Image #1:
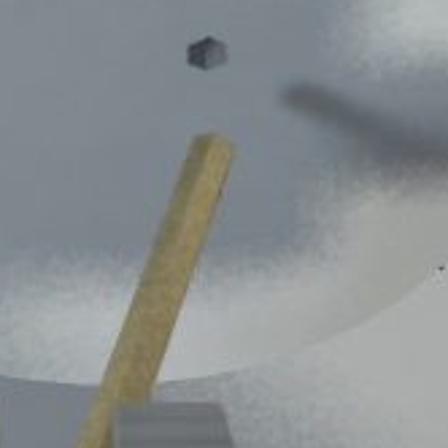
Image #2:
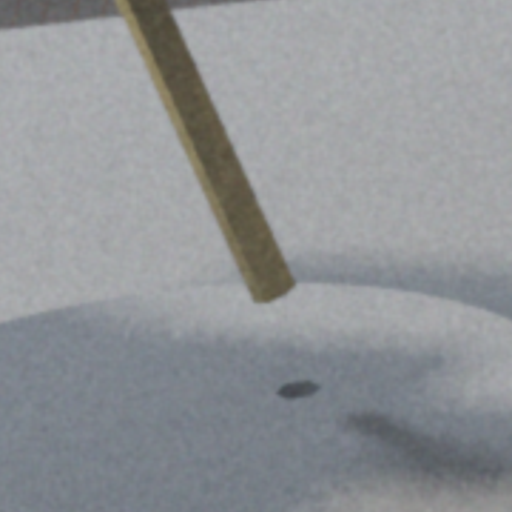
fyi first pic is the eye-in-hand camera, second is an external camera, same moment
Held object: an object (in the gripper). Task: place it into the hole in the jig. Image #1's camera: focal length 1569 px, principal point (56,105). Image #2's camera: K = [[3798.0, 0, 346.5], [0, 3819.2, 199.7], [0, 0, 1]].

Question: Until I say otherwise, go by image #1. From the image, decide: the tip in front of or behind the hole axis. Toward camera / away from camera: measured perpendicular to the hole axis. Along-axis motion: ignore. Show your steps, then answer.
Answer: Image #1: tip at (214,146), hole at (208,54)
Image #2: tip at (276,295), hole at (298,389)
Let g be the gap along the axis, d the offset away from image #1's camera, and s the offset to the right in image #1
s ≈ -0.3 mm
In image #1 it looks 8.7 mm out along the axis: 0.7 g + 0.72 d = 8.7
In image #2 it looks 9.2 mm out along the axis: 0.93 g - 0.35 d - 0.13 s = 9.2
Solving: g = 10.5 mm, d = 1.8 mm
Answer: behind

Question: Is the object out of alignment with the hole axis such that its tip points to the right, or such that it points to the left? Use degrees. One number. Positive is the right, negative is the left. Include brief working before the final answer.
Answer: Tip at (214,146)
20 mm back along its center line: (154,309)
If it were straight, that would be at (230,319)
The difference has a component of 74.8 px to the left
At about 11.73 px/mm, that's 74.8 / 11.73 = 6.4 mm
Its tail end leans asin(6.4 / 20) = 19° that way, so its tip points to the right
Answer: 19
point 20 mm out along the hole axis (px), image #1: (223,210)
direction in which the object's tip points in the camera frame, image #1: [0.32, -0.68, 0.66]
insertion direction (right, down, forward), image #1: [0.00, -0.72, 0.70]
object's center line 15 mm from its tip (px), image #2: (212,155)
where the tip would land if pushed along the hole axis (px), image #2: (290,397)
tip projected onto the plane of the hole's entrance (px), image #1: (206,67)

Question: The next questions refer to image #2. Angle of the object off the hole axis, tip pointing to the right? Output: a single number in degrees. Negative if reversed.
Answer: 16

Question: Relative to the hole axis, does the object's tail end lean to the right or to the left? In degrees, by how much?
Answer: 16° left
